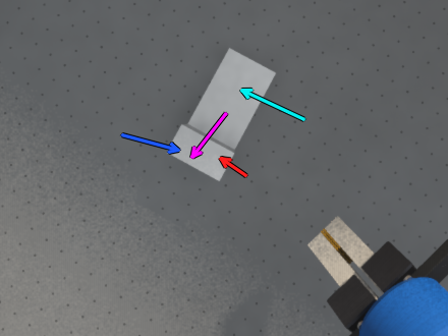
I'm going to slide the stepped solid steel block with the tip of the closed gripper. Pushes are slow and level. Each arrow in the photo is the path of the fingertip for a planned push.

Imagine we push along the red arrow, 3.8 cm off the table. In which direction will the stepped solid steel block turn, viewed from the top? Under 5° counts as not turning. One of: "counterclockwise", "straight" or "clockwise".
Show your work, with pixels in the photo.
The push goes from [245, 175] to [221, 158].
In the photo, it goes mostly left.
The center of mass is at [215, 128].
The push's line passes below the center of mass.
Pushing left, below the center of mass, turns it clockwise.
Answer: clockwise
